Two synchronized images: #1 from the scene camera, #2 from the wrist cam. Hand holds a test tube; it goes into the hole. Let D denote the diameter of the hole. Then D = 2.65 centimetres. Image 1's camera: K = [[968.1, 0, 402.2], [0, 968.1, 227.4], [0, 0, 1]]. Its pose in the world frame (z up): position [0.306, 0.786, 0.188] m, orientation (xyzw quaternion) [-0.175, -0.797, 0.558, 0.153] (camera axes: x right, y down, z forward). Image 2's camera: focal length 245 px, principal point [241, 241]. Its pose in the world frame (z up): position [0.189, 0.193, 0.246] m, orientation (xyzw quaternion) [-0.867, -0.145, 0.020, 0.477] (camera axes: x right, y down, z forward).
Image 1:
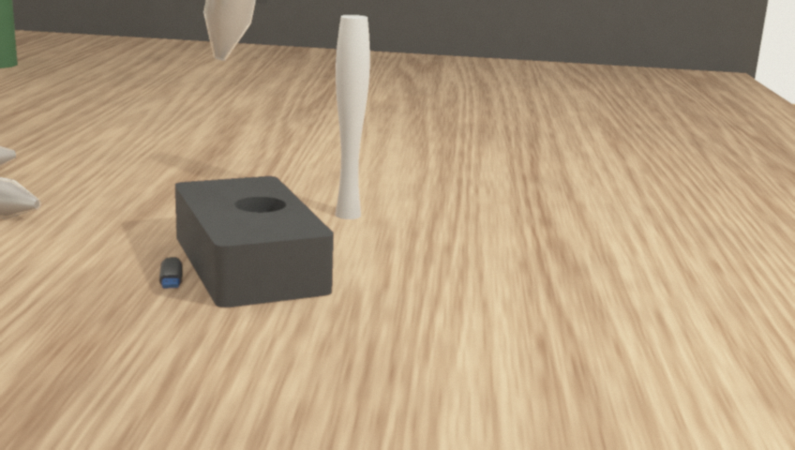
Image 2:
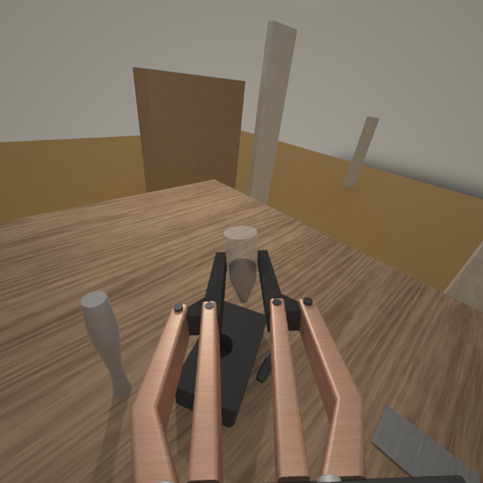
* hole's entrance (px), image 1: [260, 204]
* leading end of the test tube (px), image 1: [219, 58]
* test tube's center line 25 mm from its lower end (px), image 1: [229, 8]
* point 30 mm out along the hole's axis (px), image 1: [260, 147]
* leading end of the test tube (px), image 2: [244, 301]
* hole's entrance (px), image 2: [219, 345]
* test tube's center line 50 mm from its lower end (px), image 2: [241, 243]
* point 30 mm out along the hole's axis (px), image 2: [221, 325]
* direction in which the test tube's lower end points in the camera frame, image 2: [0.05, 0.90, 0.43]
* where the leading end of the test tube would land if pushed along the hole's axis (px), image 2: [235, 357]
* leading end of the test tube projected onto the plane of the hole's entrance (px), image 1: [221, 203]
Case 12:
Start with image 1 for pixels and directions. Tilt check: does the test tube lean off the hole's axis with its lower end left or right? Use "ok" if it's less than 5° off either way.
left
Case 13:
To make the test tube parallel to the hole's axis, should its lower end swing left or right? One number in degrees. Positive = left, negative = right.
-11
